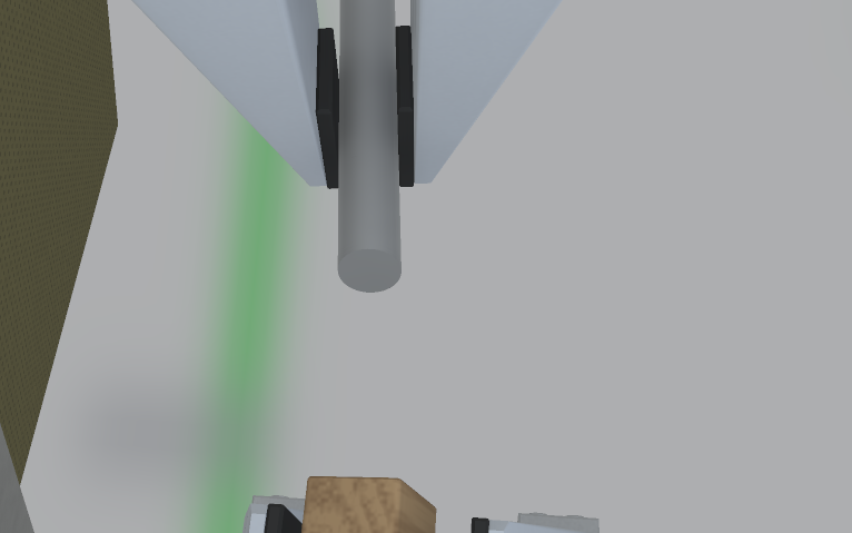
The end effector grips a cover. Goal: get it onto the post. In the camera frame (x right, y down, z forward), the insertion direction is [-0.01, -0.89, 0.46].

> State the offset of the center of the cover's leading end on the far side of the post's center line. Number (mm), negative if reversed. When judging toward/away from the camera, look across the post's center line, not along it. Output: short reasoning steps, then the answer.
Leading end at [374, 492], post at [369, 271]
Gap along the axis ≈ 30.0 mm
Pushed straight on, it lands at [373, 297]
Its miss has a component of 26.1 px away from the camera
Scale that way ≈ 2.5 px/mm
Offset = 26.1 / 2.5 = 10.4 mm
Answer: 10.4
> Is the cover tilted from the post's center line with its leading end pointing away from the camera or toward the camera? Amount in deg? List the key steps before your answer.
If it were straight, the cover would be seen about 79° from end-on
It's seen about 79° from end-on
Its rear end leans 79 - 79 = 0°
Answer: 0°
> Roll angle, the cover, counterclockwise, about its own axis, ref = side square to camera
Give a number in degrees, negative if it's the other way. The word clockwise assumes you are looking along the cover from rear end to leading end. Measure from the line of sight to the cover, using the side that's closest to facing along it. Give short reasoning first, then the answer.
Across its leading end, its midline runs from [330, 491] to [420, 493]
Square to the camera, that would run from [327, 488] to [422, 496]
So it's rolled about 18° counterclockwise
Answer: 18
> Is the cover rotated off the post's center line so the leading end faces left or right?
right
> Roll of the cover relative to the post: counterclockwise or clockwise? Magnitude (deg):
counterclockwise, 15°
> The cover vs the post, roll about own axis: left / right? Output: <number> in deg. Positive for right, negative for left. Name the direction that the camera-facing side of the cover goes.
-15
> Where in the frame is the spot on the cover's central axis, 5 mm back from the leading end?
[371, 528]
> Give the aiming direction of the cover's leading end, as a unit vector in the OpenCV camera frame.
[0.08, -0.89, 0.46]
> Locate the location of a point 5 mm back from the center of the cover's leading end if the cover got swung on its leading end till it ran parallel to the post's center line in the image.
[375, 528]
